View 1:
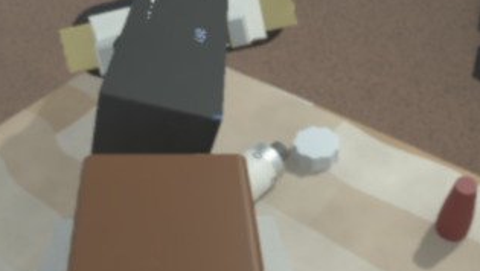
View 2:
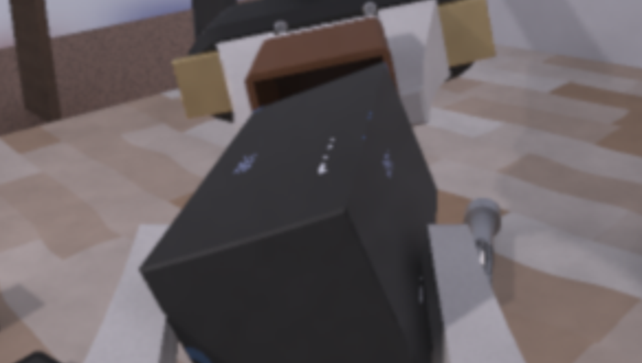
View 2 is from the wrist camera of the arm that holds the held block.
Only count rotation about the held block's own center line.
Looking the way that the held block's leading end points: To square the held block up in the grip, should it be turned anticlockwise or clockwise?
clockwise

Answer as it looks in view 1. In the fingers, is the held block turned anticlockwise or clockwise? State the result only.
clockwise

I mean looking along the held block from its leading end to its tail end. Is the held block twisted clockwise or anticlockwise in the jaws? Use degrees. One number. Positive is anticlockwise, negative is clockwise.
-24
